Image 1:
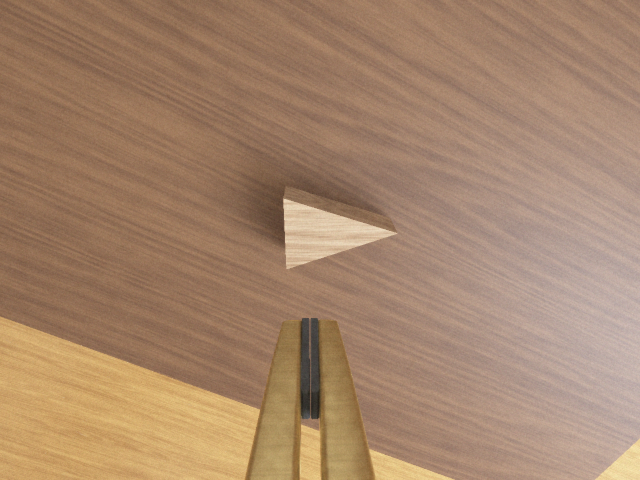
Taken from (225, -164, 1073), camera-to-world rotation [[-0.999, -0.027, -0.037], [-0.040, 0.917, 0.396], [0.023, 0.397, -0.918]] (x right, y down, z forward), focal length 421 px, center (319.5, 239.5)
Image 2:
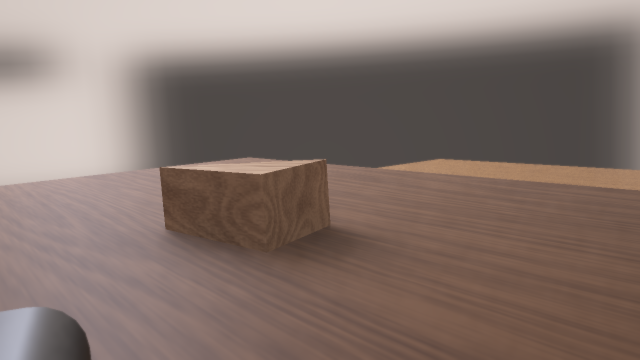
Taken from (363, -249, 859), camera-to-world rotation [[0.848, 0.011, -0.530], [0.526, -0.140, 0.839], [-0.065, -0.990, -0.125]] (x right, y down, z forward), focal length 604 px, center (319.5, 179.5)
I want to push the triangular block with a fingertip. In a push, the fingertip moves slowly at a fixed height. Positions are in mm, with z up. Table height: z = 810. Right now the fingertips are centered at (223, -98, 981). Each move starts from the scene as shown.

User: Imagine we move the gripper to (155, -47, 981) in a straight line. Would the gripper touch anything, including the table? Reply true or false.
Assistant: false

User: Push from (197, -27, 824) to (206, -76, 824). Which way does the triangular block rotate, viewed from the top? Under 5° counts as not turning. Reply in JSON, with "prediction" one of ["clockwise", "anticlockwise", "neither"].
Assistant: {"prediction": "anticlockwise"}

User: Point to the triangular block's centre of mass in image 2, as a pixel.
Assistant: (249, 200)

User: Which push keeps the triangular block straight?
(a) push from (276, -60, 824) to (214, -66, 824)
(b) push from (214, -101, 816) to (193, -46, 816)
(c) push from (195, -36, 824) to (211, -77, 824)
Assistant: (a)

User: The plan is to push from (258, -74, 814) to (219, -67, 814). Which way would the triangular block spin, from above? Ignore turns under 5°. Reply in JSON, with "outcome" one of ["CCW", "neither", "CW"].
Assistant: {"outcome": "neither"}

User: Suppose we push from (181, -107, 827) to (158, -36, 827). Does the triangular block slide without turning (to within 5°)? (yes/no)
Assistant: no

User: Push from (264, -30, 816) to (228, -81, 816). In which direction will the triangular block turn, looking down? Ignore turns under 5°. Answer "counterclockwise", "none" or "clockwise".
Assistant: clockwise

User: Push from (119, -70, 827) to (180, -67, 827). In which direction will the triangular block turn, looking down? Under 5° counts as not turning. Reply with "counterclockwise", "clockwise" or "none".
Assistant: none
